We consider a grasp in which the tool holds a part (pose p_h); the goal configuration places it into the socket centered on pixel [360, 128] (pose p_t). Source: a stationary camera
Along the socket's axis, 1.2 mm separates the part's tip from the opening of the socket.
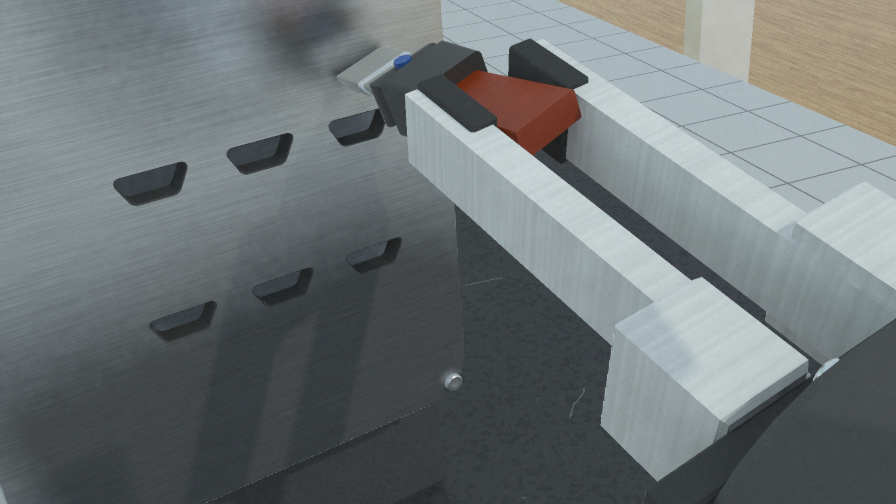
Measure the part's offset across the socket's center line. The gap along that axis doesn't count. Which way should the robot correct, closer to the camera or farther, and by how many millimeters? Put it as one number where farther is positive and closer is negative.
+7.8 mm
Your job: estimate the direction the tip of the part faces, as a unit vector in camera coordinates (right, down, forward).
[-0.61, -0.30, 0.74]
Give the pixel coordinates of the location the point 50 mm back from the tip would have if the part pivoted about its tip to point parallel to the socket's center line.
[473, 124]
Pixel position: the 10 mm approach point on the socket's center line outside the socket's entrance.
[378, 138]
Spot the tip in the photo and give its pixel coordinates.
[363, 70]
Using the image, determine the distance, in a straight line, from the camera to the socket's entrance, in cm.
25.0 cm
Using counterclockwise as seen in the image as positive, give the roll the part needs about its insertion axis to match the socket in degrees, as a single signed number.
-17
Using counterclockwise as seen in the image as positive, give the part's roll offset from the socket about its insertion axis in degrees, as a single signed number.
17
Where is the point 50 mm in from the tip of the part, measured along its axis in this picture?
[491, 108]
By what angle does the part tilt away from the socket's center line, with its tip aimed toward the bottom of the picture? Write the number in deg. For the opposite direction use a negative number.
6
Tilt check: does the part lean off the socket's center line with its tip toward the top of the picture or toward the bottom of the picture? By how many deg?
down, 6 degrees
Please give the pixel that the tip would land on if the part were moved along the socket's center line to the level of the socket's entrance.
[360, 69]
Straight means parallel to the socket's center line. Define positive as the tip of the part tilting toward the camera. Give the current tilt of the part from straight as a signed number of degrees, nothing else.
3
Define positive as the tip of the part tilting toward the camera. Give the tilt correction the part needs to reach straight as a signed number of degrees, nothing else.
-3
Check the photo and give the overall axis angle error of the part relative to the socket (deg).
6 degrees
